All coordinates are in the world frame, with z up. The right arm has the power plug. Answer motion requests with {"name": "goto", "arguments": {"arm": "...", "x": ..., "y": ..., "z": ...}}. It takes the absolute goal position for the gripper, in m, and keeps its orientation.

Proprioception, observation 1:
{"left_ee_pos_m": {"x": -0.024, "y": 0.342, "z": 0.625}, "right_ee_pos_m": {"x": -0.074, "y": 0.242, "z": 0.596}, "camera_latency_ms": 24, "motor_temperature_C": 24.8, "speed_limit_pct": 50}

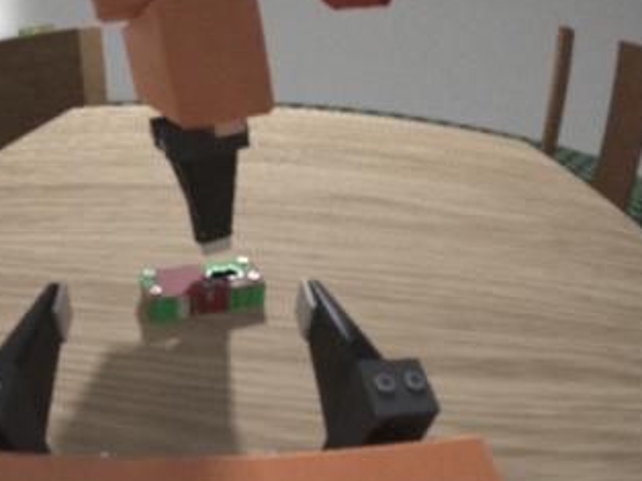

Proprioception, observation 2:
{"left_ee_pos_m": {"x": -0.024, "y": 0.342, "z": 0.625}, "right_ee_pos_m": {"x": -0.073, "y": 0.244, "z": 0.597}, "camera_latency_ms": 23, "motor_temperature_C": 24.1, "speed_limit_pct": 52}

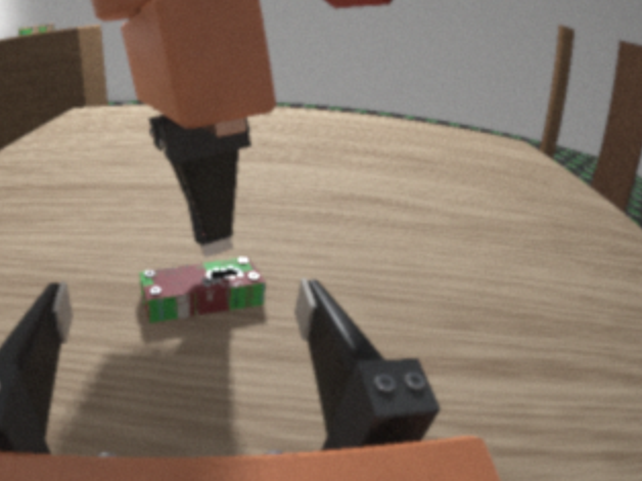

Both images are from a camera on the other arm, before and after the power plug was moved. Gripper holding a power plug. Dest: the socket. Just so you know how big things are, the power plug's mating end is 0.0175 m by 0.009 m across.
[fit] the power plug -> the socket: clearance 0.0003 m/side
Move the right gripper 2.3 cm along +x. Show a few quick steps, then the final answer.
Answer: Now at {"x": -0.073, "y": 0.244, "z": 0.597}
Move by {"x": 0.023, "y": 0.000, "z": 0.000}
x: -0.073 + 0.023 = -0.050
y: 0.244 + 0.000 = 0.244
z: 0.597 + 0.000 = 0.597
Final answer: {"name": "goto", "arguments": {"arm": "right", "x": -0.050, "y": 0.244, "z": 0.597}}
